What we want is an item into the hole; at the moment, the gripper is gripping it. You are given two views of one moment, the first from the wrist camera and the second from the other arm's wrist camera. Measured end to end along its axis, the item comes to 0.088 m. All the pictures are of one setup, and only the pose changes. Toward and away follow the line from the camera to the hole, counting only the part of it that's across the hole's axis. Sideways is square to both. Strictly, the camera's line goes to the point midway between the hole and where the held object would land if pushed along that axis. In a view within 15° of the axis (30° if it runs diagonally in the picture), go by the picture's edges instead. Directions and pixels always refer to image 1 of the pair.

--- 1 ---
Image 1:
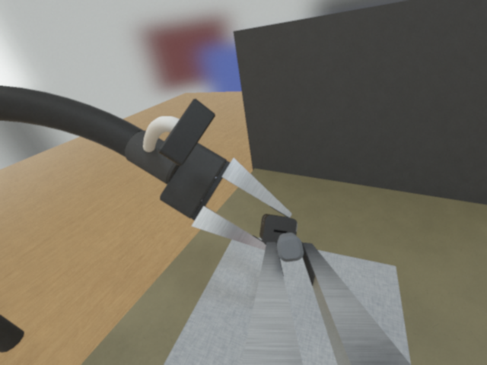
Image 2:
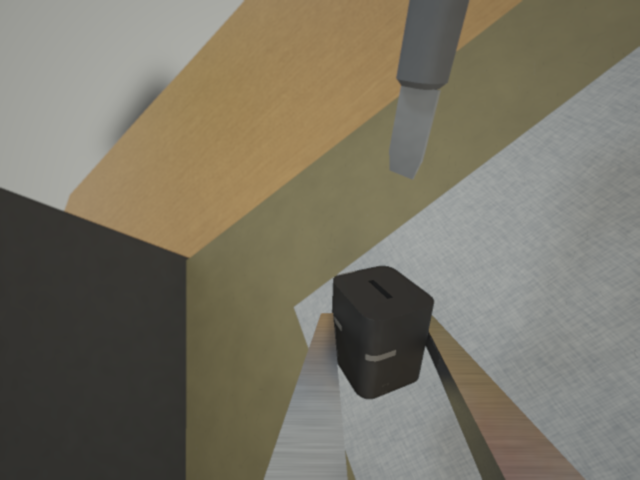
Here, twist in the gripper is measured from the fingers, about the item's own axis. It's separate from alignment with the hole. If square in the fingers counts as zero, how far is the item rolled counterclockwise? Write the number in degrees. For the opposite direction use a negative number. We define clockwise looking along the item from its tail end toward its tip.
+10
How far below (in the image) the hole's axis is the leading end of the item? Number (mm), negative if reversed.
+1
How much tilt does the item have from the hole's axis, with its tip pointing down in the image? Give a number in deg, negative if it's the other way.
+5
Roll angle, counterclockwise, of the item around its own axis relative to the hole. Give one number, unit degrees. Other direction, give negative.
+17
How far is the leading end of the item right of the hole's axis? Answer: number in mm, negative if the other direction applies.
-3
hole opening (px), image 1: [280, 231]
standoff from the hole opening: 55 mm

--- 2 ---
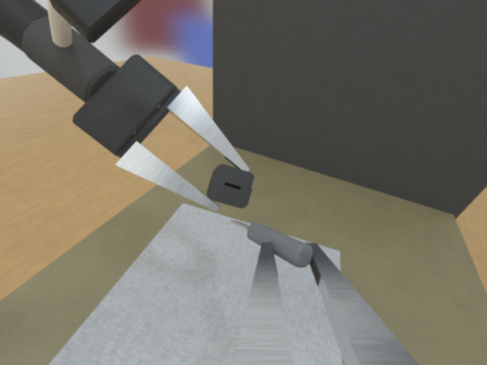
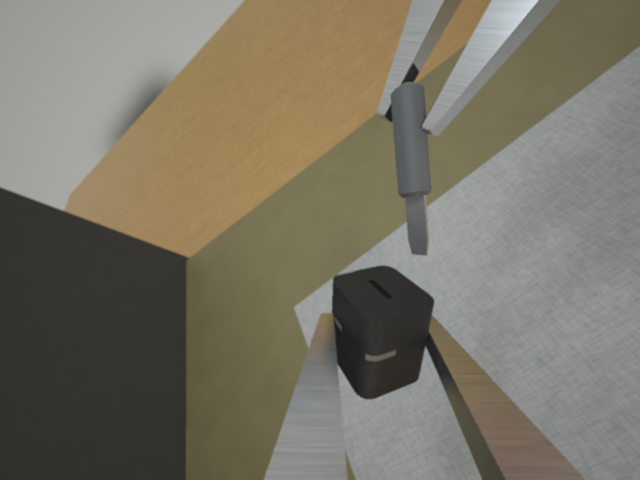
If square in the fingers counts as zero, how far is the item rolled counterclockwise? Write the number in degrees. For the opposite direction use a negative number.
-17
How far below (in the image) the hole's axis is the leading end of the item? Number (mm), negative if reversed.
+33
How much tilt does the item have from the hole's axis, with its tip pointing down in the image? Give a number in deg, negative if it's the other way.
-7
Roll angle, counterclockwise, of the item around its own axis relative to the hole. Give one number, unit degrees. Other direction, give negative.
+1
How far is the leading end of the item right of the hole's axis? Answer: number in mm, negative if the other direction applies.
+2
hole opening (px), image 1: [232, 185]
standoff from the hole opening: 7 mm

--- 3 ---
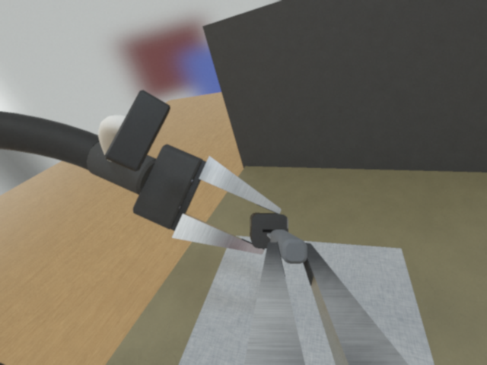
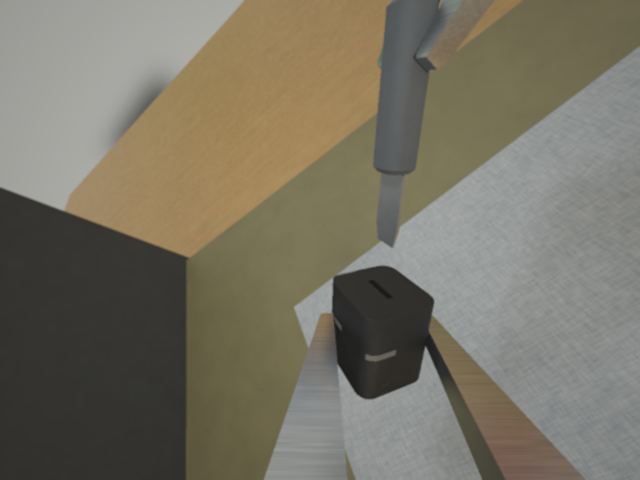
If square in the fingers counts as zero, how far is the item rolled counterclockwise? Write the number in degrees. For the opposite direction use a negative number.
0
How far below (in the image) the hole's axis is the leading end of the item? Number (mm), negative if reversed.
0
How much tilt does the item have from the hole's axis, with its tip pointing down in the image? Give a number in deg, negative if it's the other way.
0
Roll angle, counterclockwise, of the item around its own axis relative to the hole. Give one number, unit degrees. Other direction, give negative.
0
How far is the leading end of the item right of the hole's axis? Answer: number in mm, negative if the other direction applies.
0
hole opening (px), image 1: [270, 230]
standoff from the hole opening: 24 mm

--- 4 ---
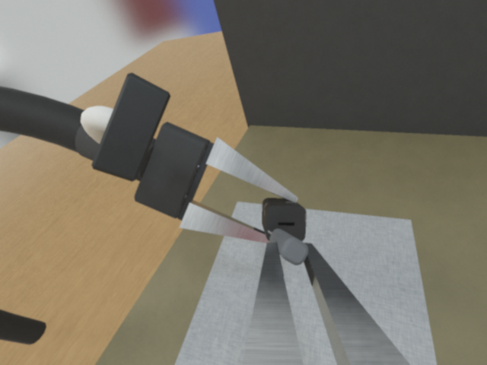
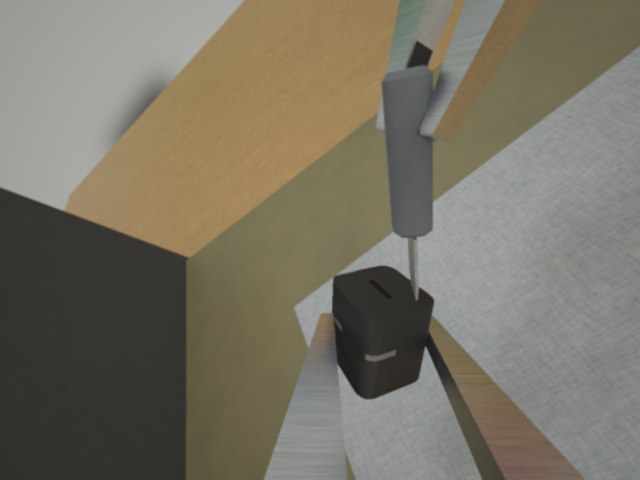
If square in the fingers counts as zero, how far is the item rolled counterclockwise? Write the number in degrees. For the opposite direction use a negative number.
-29
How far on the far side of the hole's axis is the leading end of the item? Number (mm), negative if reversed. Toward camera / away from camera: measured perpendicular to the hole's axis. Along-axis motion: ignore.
+1
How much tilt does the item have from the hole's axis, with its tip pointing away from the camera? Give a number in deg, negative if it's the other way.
+11
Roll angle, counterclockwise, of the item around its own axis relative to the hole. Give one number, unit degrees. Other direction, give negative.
-29
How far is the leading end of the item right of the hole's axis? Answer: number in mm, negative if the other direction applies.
-16
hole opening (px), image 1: [286, 224]
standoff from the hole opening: 4 mm

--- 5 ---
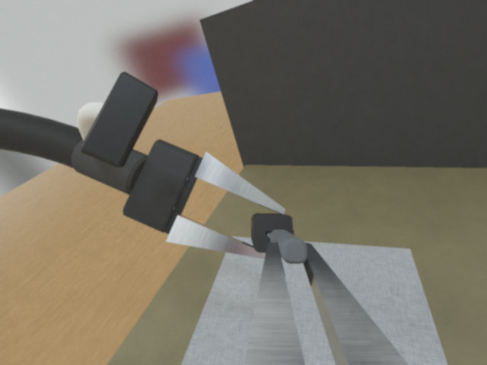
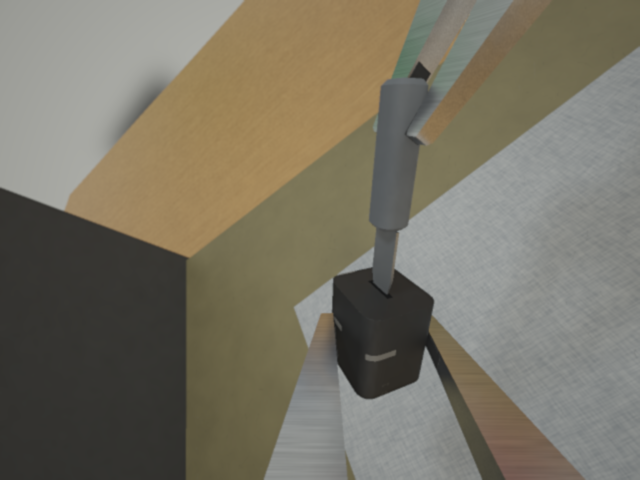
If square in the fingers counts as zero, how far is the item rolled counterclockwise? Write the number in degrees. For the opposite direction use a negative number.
+1
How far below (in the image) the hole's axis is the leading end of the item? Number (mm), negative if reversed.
0
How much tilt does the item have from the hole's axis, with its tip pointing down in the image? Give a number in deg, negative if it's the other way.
0
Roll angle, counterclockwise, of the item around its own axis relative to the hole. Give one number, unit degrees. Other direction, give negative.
0
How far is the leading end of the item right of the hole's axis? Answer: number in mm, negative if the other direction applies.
0
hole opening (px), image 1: [273, 233]
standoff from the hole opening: 1 mm

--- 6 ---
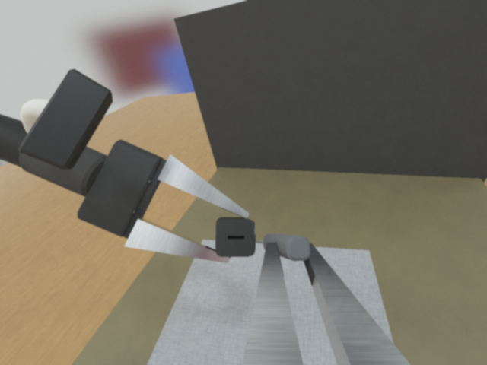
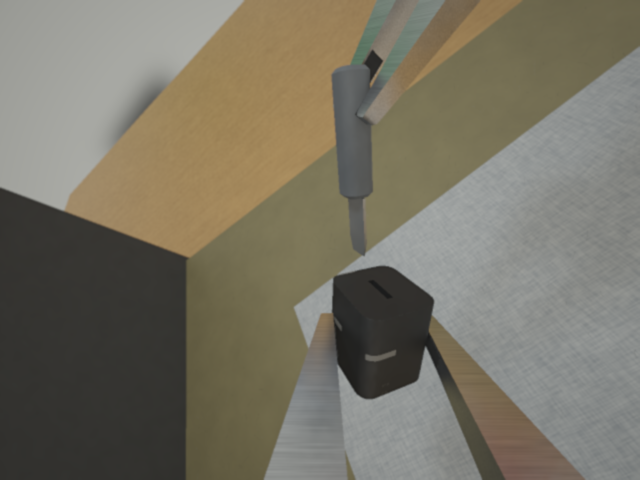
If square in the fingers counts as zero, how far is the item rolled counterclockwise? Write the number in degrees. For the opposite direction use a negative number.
+2
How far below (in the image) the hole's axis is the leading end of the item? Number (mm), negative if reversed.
+3
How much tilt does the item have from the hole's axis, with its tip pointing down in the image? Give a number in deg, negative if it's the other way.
+5
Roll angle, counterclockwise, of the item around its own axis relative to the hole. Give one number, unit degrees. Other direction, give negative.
+1
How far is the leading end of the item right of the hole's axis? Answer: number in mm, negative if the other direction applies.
+25
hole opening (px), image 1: [235, 237]
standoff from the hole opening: 8 mm
